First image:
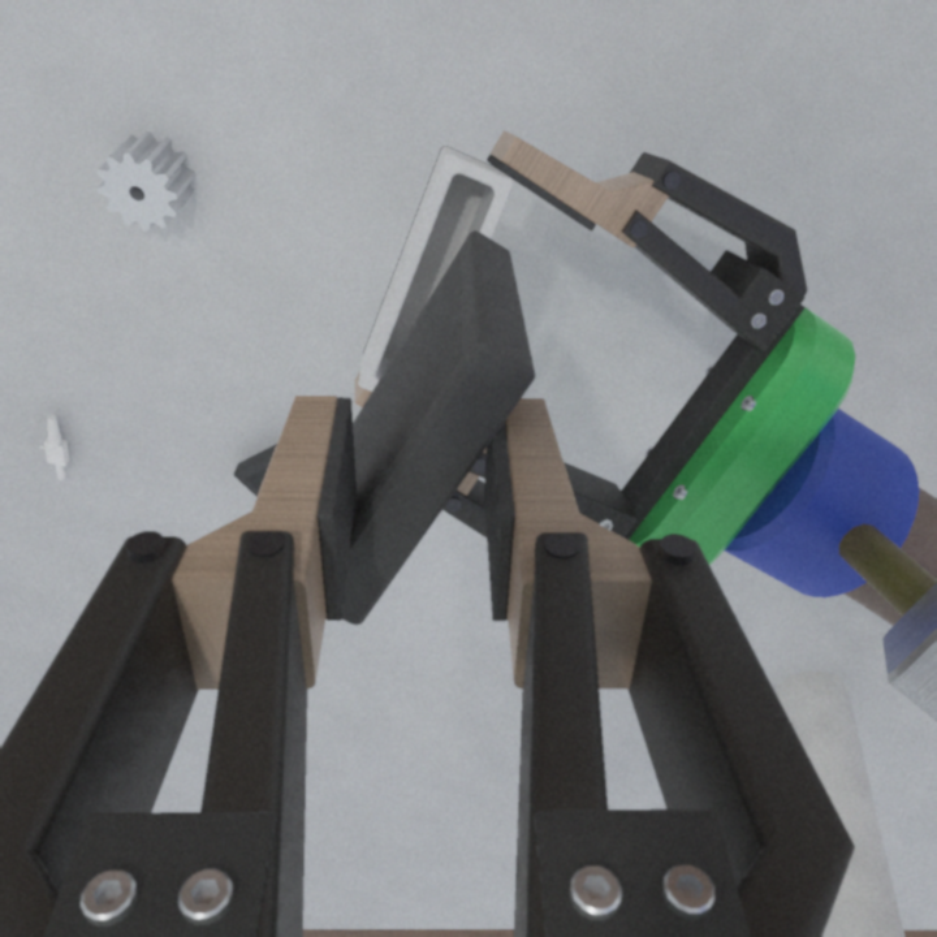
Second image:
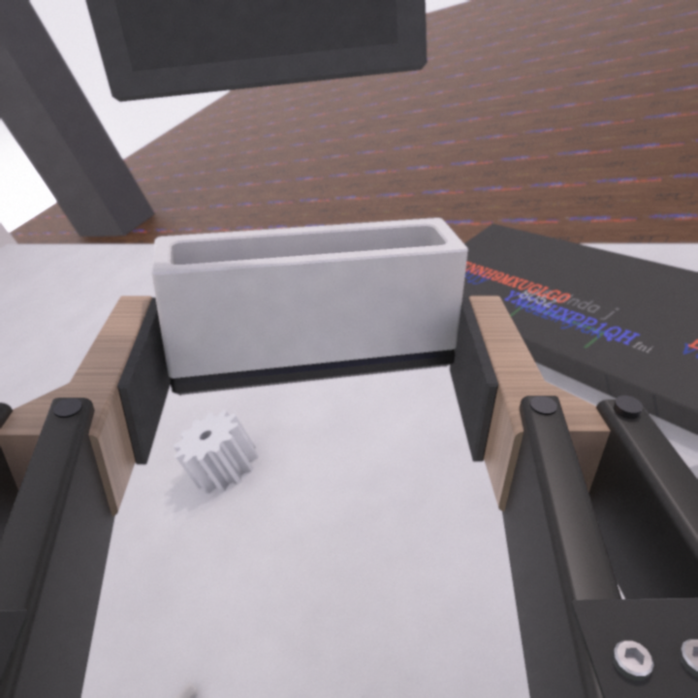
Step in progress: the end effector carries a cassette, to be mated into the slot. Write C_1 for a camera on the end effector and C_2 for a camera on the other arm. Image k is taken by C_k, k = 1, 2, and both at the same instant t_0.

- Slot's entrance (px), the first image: (433, 288)
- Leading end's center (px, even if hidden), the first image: (426, 345)
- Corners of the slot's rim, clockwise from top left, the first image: (454, 170), (497, 189), (413, 394), (373, 379)
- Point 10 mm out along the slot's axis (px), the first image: (434, 296)
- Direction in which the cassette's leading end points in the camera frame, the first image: [-0.01, -0.48, 0.88]
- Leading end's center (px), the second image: (271, 81)
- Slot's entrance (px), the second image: (310, 242)
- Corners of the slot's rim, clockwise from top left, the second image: (171, 241), (432, 223), (448, 243), (169, 264)
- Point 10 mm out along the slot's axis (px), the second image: (309, 197)
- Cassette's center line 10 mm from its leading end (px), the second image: (262, 21)
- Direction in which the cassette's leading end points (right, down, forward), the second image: [0.09, 0.83, 0.54]
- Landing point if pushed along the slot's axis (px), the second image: (279, 244)
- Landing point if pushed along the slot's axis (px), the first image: (423, 311)
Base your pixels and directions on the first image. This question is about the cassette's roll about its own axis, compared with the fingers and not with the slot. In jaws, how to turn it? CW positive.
-30°
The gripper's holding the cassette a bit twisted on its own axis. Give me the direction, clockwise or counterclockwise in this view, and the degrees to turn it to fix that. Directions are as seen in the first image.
Counterclockwise, 30°
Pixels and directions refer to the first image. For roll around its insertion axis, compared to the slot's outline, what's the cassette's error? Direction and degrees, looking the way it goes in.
Clockwise 9°
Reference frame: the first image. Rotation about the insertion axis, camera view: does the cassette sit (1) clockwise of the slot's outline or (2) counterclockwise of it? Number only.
1
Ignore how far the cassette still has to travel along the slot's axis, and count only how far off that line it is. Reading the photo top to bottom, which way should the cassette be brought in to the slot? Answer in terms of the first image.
Toward the top
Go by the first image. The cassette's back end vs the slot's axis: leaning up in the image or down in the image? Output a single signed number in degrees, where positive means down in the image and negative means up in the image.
5
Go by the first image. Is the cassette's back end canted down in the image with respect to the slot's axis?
Yes
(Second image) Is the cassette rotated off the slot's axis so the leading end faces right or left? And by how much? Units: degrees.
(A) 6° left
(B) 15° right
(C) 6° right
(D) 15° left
C
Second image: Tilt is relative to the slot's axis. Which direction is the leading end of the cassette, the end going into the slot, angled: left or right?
right
